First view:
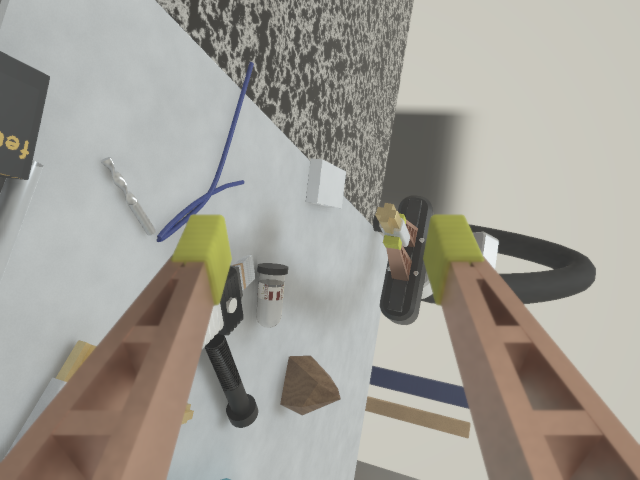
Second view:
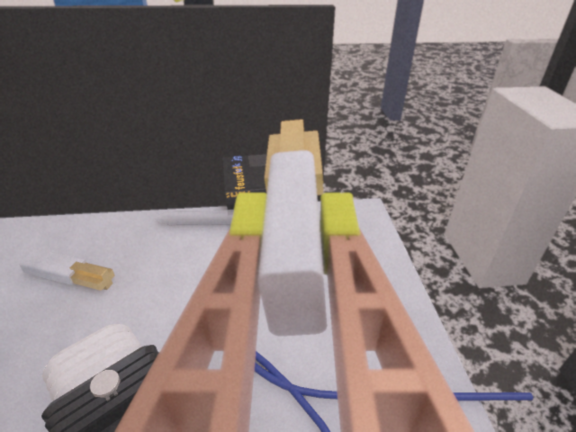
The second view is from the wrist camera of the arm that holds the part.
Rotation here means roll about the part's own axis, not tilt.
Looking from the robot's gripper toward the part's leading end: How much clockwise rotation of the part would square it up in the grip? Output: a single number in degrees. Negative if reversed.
6

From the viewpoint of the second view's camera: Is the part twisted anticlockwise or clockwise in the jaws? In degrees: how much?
6° anticlockwise

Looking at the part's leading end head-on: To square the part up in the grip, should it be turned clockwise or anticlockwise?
Anticlockwise

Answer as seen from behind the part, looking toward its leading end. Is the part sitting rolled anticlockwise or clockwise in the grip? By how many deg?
6° anticlockwise
